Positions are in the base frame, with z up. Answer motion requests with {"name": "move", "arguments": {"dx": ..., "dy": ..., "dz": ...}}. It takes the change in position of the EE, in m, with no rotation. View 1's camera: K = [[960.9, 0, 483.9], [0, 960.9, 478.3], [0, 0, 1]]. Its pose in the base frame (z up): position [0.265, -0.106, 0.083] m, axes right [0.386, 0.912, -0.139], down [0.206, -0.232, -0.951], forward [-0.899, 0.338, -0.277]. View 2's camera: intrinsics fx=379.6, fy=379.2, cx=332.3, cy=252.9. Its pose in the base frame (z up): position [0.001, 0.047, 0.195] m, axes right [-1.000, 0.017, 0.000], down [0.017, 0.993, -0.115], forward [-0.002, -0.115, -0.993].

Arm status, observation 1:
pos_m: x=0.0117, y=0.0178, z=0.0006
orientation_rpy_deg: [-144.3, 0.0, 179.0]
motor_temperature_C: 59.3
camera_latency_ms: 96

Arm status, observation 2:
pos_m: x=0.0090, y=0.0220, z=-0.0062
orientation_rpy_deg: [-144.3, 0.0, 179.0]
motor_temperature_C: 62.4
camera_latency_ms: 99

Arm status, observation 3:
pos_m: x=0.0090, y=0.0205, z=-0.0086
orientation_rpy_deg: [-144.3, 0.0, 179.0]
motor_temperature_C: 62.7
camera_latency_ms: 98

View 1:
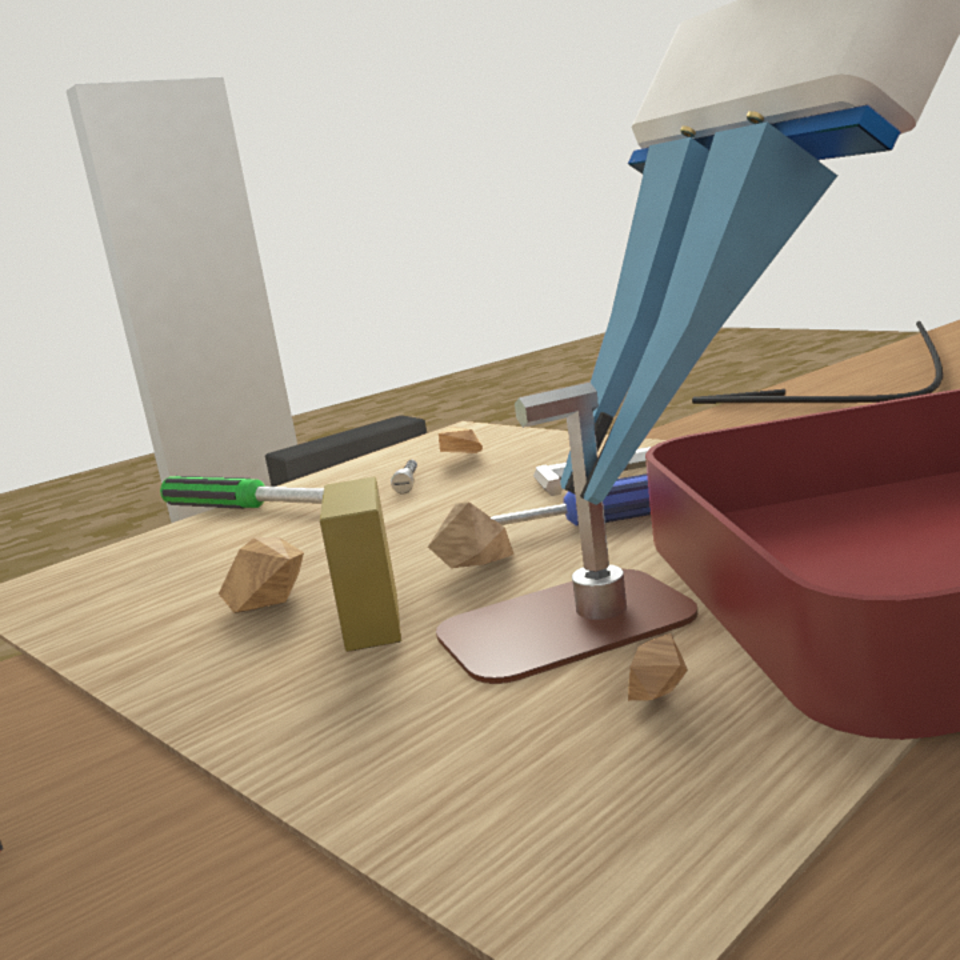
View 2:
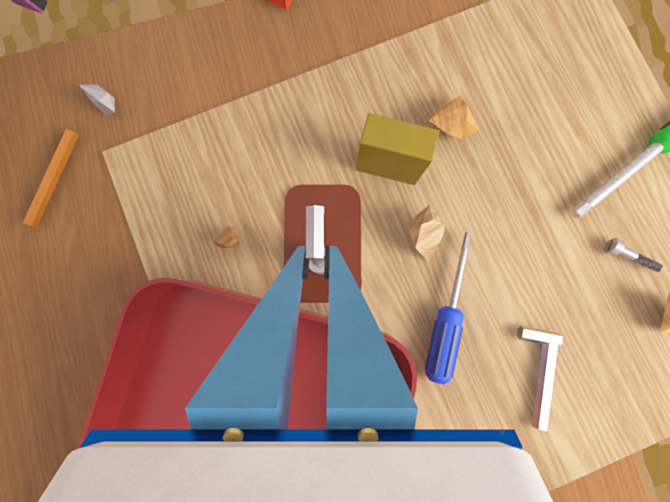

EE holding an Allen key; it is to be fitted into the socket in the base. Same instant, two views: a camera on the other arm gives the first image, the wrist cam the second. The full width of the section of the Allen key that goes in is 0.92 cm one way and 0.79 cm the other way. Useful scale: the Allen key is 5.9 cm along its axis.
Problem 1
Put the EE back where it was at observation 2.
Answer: {"name": "move", "arguments": {"dx": 0.0000, "dy": 0.0015, "dz": 0.0024}}
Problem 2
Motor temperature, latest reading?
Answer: 62.7 C
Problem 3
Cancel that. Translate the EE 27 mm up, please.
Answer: {"name": "move", "arguments": {"dx": 0.0000, "dy": 0.0000, "dz": 0.0270}}
